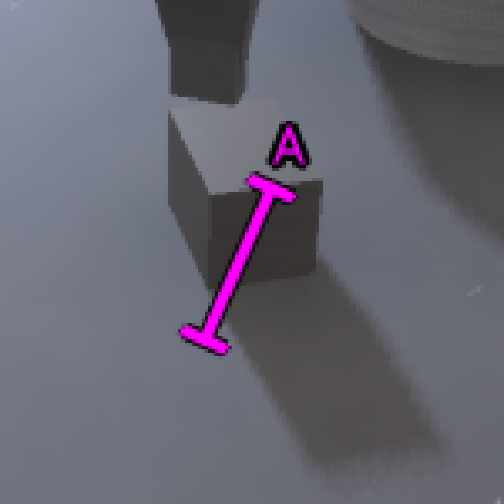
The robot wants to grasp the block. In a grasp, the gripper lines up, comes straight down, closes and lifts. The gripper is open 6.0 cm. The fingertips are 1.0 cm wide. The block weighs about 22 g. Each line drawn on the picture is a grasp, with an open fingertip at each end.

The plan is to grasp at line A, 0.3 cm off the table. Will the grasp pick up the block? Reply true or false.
false
